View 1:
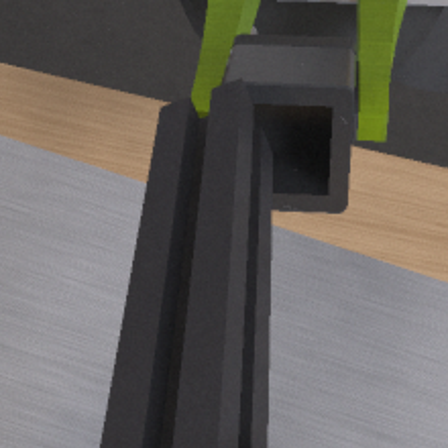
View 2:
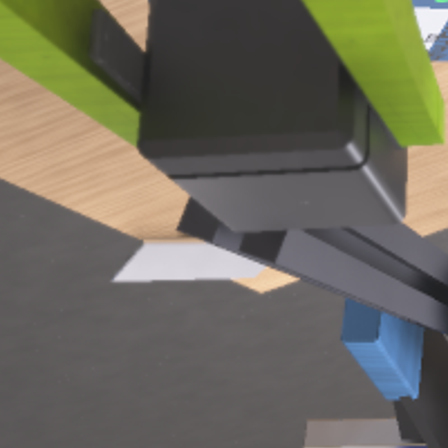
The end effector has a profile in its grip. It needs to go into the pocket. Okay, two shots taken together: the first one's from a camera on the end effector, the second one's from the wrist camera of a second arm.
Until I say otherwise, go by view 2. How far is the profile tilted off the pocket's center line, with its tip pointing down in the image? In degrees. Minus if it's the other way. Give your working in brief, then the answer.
Tip at (245, 195)
50 mm back along its center line: (356, 254)
If it were straight, that would be at (341, 284)
The difference has a component of 29.8 px up in the image
At about 5.41 px/mm, that's 29.8 / 5.41 = 5.5 mm
Its rear end leans asin(5.5 / 50) = 6° that way, so its tip points down in the image
Final answer: +6
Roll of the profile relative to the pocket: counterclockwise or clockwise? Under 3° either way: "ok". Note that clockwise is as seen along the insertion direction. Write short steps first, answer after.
Across its tip, its midline runs from (225, 246) to (265, 144)
Matched to the pocket, that would run from (244, 249) to (246, 141)
So it's rolled about 21° counterclockwise
Final answer: Counterclockwise
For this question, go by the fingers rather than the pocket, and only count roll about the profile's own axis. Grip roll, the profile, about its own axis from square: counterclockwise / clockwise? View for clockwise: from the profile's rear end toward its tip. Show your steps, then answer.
Across its tip, its midline runs from (225, 246) to (265, 144)
Square in the fingers, that would run from (243, 249) to (247, 141)
So it's rolled about 20° counterclockwise
Final answer: Counterclockwise
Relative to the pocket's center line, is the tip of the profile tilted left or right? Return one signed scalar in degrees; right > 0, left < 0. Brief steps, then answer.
Tip at (245, 195)
50 mm back along its center line: (356, 254)
If it were straight, that would be at (341, 284)
The difference has a component of 14.2 px right
At about 5.54 px/mm, that's 14.2 / 5.54 = 2.6 mm
Its rear end leans asin(2.6 / 50) = 3° that way, so its tip points left
Final answer: -3
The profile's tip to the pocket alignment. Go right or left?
Right
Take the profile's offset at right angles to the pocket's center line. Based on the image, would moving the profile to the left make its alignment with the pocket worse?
Yes
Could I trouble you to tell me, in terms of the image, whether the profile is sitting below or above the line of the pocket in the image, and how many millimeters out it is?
Below, 5.3 mm
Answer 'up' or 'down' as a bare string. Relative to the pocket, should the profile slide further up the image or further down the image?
up
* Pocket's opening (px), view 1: (285, 150)
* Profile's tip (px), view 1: (217, 131)
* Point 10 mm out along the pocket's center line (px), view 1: (281, 172)
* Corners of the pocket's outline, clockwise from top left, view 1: (239, 103), (333, 106), (328, 195), (239, 191)
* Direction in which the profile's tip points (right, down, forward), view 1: [0.01, -0.70, 0.71]
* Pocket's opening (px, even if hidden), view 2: (320, 145)
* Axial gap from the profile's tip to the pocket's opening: 4.9 mm
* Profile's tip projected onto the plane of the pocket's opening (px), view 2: (232, 183)
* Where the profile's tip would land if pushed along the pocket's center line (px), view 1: (220, 121)
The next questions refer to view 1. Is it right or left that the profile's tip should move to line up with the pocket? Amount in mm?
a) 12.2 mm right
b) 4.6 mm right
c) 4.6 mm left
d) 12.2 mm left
a
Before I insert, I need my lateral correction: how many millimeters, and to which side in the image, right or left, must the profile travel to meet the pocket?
12.2 mm, right
